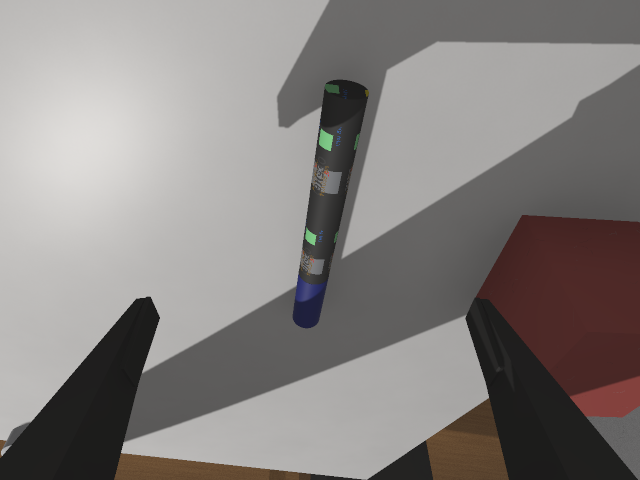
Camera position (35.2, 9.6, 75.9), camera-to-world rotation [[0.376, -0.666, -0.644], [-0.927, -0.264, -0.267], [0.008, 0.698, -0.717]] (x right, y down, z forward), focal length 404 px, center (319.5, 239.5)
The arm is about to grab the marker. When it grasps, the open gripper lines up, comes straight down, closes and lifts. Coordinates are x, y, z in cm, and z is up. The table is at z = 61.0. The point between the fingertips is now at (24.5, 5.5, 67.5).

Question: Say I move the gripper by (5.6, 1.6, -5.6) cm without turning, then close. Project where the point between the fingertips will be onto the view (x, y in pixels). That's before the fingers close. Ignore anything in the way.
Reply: (330, 74)

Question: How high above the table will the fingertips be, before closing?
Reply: 0.9 cm

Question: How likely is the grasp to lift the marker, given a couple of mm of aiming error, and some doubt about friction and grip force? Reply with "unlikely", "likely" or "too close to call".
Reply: too close to call

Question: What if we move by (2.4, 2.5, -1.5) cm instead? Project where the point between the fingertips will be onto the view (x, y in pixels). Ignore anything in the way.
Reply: (267, 207)

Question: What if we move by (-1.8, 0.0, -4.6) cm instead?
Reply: (299, 247)
